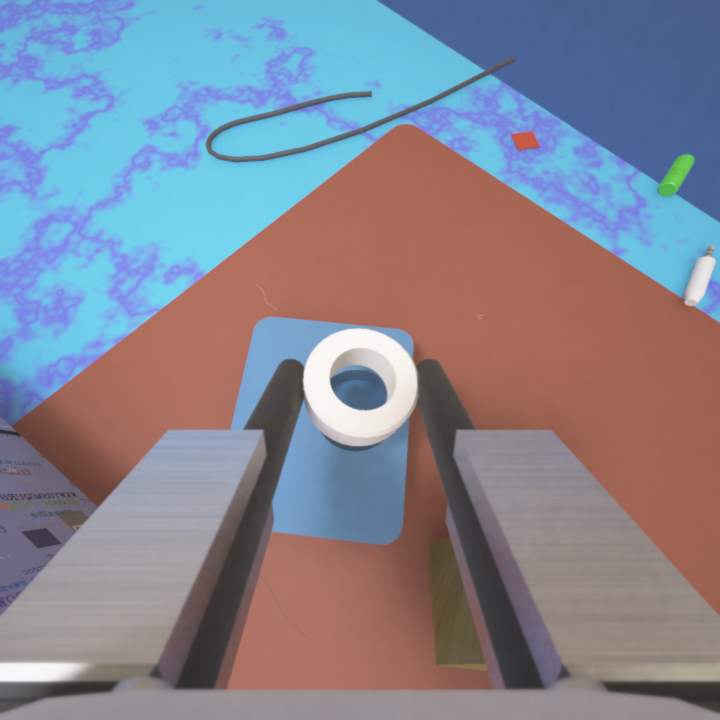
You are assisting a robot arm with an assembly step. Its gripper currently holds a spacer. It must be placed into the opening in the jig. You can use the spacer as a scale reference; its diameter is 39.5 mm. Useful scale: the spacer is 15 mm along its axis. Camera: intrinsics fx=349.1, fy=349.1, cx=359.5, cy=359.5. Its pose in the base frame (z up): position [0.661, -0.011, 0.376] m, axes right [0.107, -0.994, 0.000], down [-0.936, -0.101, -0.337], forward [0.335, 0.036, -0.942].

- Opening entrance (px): (355, 408)
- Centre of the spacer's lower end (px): (357, 392)
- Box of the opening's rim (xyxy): [314, 369, 397, 451]
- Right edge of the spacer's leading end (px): (408, 395)
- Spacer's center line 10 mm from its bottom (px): (361, 382)
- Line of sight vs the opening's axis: 12°
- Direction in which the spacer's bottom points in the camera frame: [-0.14, 0.43, 0.89]
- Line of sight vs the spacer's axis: 22°
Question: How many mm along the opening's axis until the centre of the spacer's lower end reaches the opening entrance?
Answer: Unclear from nearly end-on: about 29 to 47 mm. A side view would settle it.
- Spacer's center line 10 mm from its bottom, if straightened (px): (357, 385)
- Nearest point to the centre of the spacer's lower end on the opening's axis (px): (354, 387)
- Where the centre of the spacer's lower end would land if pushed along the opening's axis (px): (357, 413)
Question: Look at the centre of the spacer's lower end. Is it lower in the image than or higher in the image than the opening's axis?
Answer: Lower
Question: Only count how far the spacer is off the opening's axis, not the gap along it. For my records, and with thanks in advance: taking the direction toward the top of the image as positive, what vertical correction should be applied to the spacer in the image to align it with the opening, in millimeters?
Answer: +2.1 mm
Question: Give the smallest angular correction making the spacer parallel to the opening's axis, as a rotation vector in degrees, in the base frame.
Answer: [-8, -7, 0]
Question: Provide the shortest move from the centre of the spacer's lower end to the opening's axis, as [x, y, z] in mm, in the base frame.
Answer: [2.0, 1.2, 0.0]
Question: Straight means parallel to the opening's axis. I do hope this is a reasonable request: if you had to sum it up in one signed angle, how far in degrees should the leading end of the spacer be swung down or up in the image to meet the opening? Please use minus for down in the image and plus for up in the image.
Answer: +6°
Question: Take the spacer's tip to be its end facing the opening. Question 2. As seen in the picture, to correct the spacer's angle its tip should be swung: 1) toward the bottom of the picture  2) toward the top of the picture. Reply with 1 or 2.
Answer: 2
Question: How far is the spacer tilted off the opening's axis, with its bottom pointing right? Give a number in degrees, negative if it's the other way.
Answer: -8
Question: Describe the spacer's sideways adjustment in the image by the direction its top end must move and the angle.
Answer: Left, 8°
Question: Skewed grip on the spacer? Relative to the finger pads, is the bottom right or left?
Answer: Left
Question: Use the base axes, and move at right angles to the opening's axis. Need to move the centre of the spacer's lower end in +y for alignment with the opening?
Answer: Yes
